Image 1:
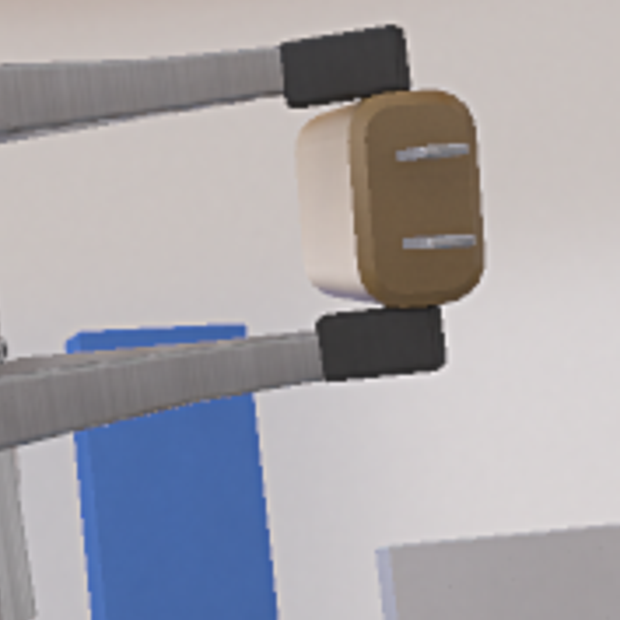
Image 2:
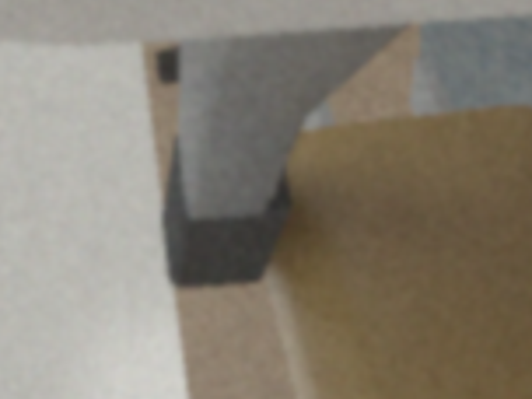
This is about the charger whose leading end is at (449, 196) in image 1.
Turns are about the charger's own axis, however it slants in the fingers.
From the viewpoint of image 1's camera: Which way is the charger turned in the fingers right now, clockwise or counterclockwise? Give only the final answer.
clockwise
